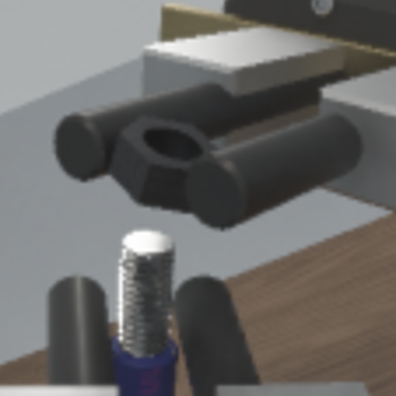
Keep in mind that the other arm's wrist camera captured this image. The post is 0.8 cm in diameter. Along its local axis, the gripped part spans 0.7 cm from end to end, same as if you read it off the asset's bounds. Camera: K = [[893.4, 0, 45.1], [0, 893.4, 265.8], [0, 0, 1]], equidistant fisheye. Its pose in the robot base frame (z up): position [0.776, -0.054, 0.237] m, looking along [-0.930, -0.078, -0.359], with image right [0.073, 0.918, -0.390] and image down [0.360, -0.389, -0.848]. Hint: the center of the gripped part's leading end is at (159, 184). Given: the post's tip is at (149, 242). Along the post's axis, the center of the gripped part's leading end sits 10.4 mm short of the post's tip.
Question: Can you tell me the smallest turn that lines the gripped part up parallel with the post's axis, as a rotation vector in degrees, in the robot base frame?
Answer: [10, -11, 4]

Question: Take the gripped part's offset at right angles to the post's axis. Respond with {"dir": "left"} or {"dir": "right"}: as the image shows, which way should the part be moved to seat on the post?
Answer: {"dir": "left"}

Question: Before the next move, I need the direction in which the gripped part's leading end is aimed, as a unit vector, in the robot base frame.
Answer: [-0.30, -0.52, -0.80]

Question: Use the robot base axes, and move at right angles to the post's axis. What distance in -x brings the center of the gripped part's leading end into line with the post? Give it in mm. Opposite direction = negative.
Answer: +3.4

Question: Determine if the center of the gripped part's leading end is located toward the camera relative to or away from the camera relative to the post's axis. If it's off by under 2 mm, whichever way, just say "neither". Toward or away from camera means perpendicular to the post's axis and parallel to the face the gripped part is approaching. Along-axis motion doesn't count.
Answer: toward

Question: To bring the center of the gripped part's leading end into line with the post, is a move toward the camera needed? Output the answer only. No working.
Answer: no

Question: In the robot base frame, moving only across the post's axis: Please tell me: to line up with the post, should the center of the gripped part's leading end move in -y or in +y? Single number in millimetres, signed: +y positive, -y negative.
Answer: -0.2

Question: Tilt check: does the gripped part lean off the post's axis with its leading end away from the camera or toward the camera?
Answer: away

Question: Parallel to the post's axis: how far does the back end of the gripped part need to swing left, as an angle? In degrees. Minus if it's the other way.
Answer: +12

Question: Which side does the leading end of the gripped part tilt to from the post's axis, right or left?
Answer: left
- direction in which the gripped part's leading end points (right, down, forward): [-0.19, 0.77, 0.61]
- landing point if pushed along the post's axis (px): (155, 252)
